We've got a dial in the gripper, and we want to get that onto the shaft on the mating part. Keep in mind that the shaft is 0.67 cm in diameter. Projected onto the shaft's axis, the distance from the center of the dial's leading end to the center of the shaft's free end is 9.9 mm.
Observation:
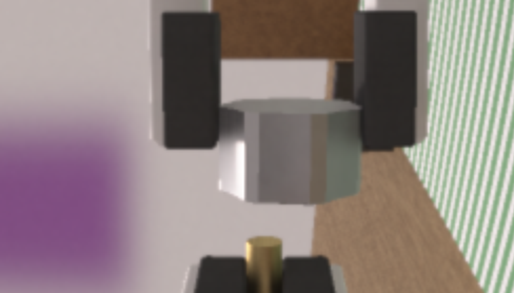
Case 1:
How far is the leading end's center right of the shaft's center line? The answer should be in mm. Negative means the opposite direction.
5
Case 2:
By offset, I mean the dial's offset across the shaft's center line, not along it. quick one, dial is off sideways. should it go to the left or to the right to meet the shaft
to the left
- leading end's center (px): [289, 188]
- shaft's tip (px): [264, 241]
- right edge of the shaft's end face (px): [282, 241]
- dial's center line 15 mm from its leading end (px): [290, 107]
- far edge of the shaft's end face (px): [265, 235]
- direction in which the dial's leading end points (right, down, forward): [-0.01, 1.00, 0.09]
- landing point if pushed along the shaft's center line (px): [289, 240]
